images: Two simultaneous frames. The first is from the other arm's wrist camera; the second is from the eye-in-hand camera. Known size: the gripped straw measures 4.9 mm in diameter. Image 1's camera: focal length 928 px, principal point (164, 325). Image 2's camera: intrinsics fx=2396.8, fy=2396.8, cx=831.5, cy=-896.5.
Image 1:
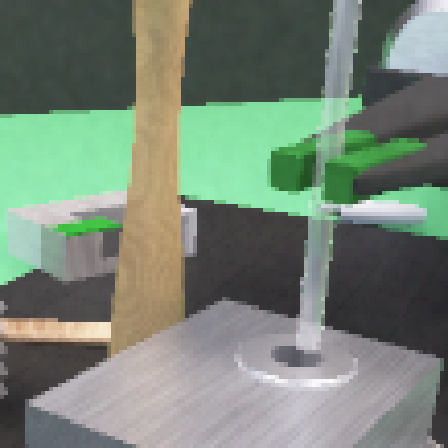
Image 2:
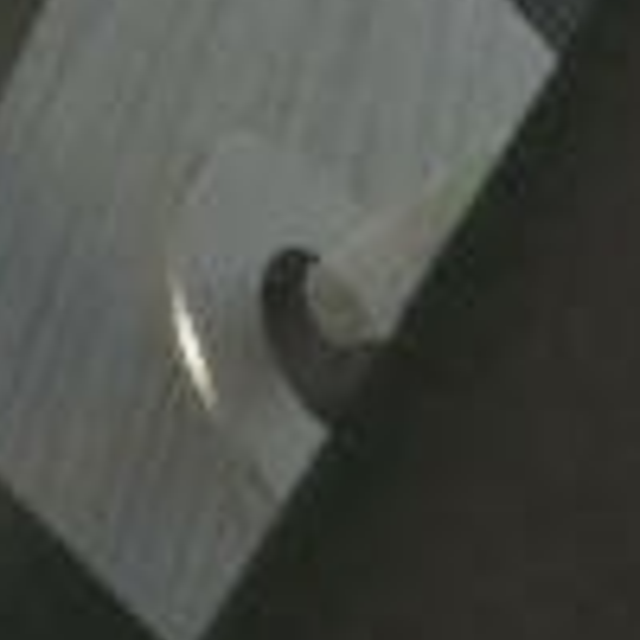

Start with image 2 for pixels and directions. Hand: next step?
It's lined up and straight, so guide it straight in.
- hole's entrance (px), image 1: (296, 356)
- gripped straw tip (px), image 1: (307, 347)
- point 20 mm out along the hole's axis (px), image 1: (306, 266)
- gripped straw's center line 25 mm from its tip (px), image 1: (320, 232)
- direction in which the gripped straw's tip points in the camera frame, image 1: [-0.04, 0.92, 0.38]
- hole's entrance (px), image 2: (326, 341)
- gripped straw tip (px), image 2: (334, 306)
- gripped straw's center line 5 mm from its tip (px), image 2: (405, 256)
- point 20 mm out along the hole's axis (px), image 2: (610, 142)
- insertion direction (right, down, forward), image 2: [-0.80, 0.59, 0.08]
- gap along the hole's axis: 2.3 mm
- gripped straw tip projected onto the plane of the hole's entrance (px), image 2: (301, 329)
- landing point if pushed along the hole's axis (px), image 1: (306, 357)
